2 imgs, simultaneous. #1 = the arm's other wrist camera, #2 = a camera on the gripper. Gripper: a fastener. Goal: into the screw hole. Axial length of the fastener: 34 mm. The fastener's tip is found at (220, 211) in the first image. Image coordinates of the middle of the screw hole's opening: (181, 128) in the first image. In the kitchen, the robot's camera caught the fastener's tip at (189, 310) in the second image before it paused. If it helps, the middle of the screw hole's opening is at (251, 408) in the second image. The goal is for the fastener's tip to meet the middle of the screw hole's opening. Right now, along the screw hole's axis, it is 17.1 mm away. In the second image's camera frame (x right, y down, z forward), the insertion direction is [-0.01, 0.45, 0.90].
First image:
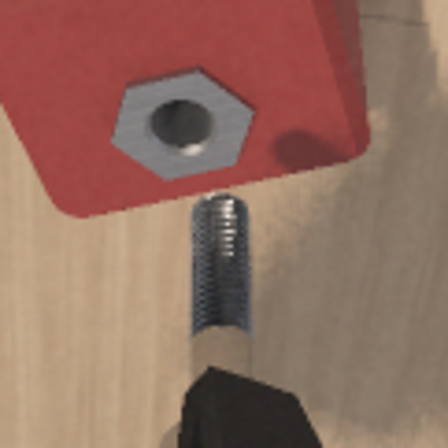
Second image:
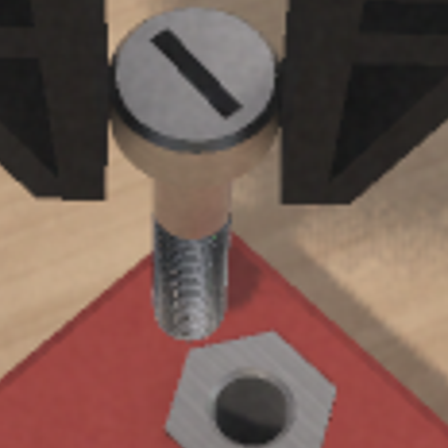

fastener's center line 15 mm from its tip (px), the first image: (221, 326)
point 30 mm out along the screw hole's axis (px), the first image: (180, 338)
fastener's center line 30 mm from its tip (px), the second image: (194, 108)
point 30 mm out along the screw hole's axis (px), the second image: (267, 252)
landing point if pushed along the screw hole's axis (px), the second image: (187, 393)
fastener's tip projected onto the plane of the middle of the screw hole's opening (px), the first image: (218, 96)
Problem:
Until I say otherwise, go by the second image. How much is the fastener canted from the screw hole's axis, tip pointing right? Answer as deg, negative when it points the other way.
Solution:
0
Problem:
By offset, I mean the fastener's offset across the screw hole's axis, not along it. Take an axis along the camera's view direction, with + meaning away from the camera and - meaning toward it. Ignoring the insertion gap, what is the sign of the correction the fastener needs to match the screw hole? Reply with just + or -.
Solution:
-
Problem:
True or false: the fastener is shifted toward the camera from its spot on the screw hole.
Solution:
False
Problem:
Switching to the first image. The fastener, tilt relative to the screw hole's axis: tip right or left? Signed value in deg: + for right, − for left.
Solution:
0
